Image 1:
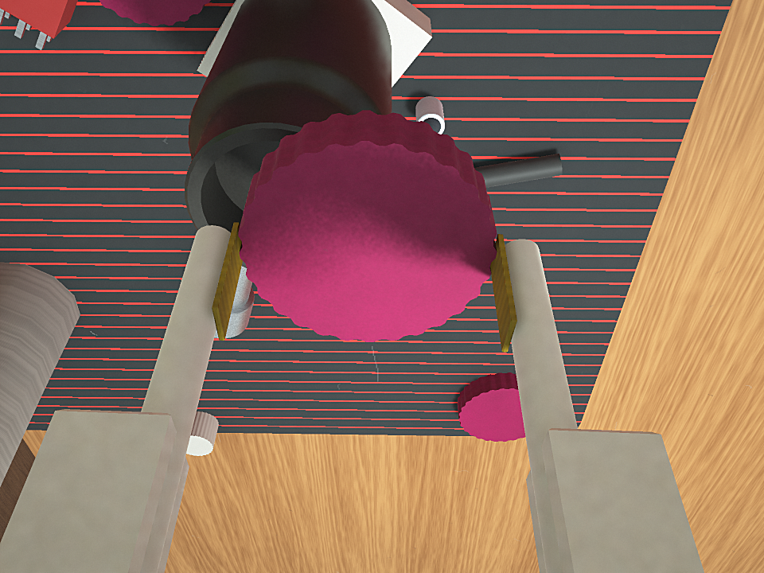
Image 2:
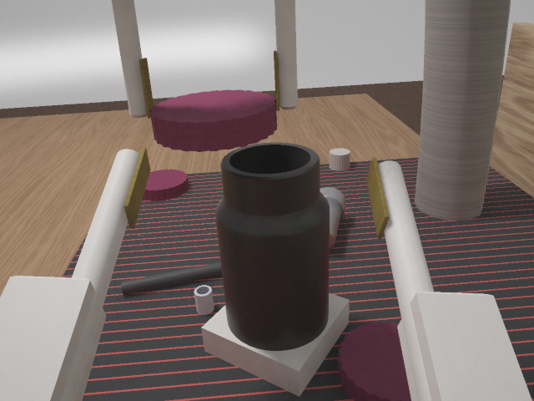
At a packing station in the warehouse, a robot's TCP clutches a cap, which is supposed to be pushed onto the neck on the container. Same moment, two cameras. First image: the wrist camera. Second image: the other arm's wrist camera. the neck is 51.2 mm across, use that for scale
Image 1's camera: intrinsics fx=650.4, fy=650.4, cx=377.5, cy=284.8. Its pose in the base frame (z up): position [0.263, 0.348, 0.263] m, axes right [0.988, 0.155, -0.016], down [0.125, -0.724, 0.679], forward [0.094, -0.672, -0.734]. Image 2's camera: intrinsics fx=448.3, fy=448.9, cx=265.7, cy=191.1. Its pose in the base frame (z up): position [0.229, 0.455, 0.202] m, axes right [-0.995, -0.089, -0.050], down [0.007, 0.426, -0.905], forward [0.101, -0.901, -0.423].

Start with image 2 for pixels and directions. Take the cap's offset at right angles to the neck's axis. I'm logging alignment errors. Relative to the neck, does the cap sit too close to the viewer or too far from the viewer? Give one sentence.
It sits too close to the viewer.

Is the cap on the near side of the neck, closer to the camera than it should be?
Yes

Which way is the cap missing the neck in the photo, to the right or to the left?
It's missing it to the left.
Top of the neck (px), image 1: [278, 209]
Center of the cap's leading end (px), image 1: [368, 221]
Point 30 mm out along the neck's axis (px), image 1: [262, 283]
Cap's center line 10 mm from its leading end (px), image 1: [368, 248]
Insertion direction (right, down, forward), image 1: [0.02, -0.68, 0.73]
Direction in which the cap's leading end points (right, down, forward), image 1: [0.00, -0.68, 0.74]
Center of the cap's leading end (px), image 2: [216, 130]
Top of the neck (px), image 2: [269, 158]
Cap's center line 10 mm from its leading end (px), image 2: [214, 109]
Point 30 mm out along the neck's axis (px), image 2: [267, 100]
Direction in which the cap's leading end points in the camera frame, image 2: [0.06, 0.90, 0.43]
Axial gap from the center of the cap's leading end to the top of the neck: 20.1 mm
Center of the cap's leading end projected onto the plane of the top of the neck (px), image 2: [220, 169]
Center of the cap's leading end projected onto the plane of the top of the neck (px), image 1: [370, 174]

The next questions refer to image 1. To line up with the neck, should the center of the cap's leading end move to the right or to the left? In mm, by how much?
23.0 mm left

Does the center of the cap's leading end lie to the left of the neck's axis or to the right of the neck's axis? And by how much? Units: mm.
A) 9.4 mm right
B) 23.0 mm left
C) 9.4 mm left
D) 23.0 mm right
D
